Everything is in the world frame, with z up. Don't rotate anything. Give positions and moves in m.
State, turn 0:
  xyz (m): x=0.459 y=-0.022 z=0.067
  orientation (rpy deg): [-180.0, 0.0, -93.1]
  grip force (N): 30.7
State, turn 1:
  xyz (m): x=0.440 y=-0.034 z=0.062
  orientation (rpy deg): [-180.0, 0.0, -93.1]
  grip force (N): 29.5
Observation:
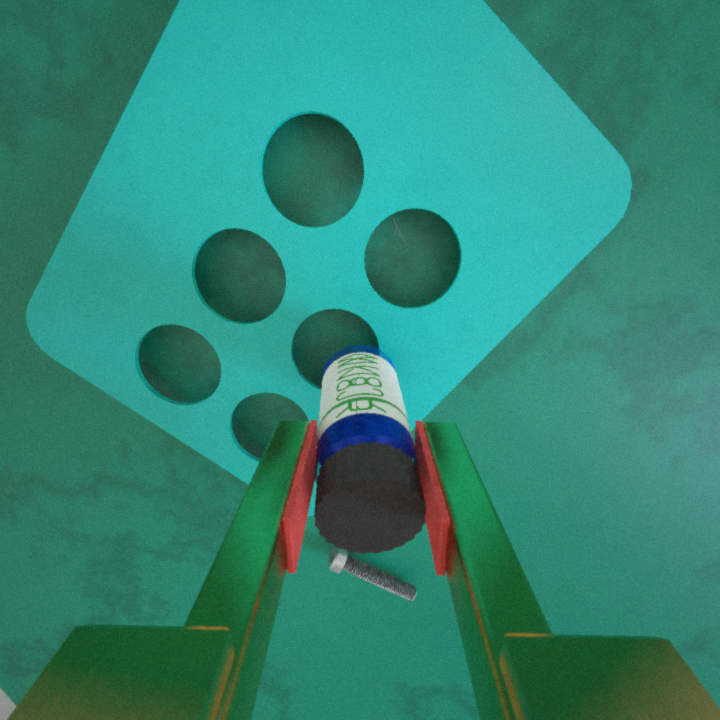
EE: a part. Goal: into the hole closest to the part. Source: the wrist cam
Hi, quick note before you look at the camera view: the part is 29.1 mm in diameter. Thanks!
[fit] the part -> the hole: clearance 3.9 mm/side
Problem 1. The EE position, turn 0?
x=0.459 y=-0.022 z=0.067
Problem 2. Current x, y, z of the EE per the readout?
x=0.440 y=-0.034 z=0.062
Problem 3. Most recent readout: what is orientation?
[-180.0, 0.0, -93.1]
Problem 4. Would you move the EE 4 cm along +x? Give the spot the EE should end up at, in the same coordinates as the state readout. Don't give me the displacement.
x=0.480 y=-0.034 z=0.062
